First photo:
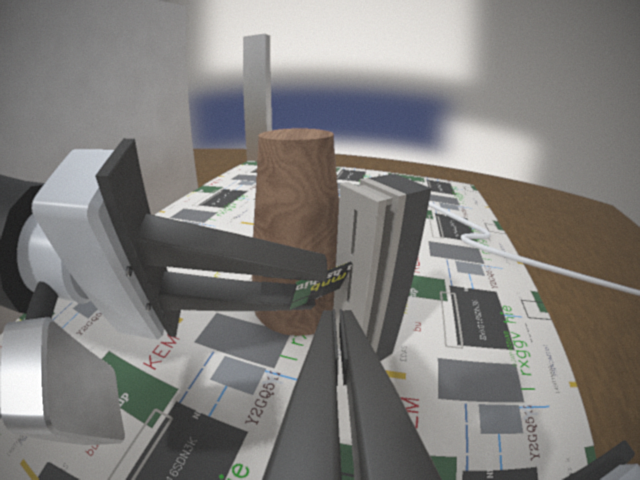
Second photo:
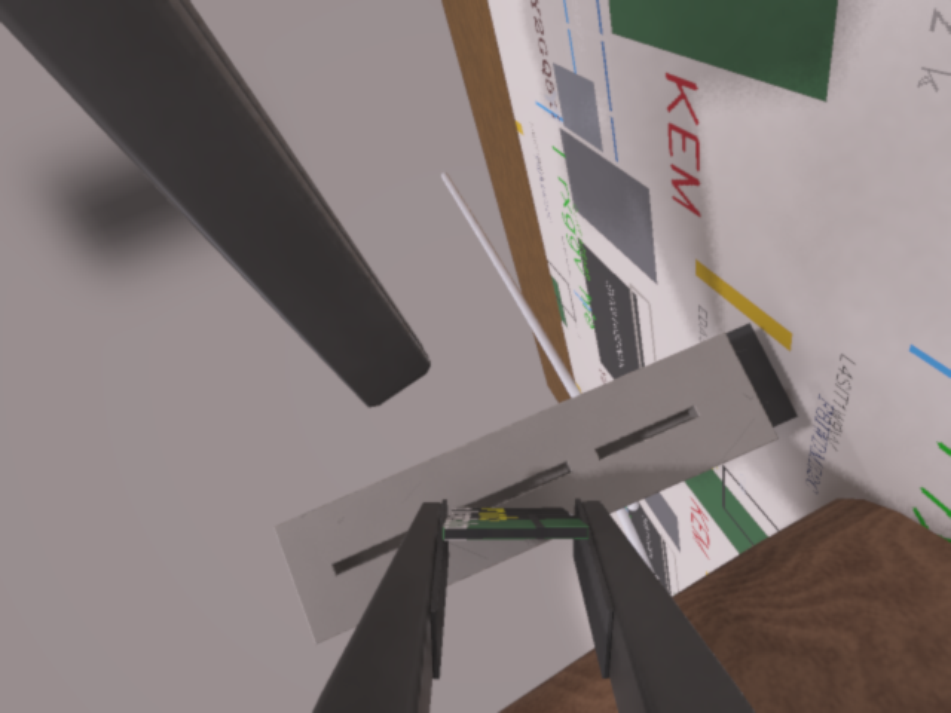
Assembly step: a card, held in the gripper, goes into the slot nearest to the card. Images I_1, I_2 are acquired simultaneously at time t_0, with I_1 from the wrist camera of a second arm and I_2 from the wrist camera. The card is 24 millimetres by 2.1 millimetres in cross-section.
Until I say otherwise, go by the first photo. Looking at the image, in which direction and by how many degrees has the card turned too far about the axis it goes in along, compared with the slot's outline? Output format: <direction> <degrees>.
clockwise 23

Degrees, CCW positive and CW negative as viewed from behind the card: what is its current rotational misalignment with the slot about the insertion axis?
-23°

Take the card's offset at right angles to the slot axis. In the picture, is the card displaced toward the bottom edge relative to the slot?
No
